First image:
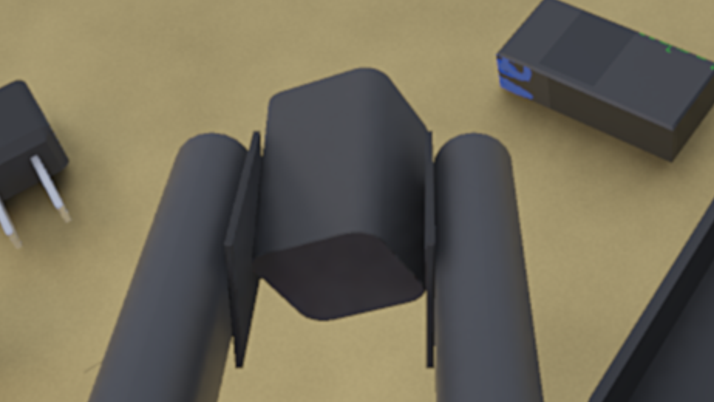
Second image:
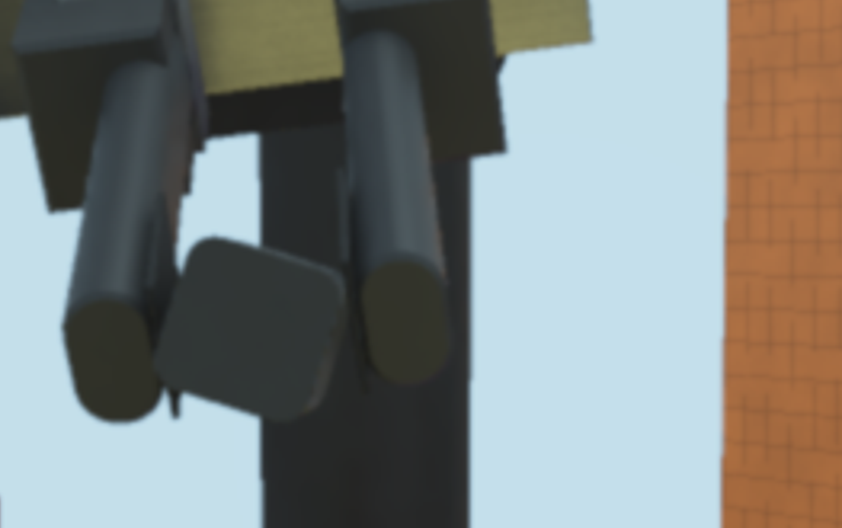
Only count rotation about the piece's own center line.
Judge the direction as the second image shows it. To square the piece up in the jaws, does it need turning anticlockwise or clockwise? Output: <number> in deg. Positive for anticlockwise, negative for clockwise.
25.5

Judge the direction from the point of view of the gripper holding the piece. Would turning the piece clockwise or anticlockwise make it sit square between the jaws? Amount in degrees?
Clockwise, 25.5 degrees

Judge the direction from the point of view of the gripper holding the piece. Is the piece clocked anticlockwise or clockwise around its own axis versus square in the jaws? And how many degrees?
Anticlockwise, 25.5 degrees

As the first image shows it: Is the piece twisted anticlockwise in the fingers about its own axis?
Yes
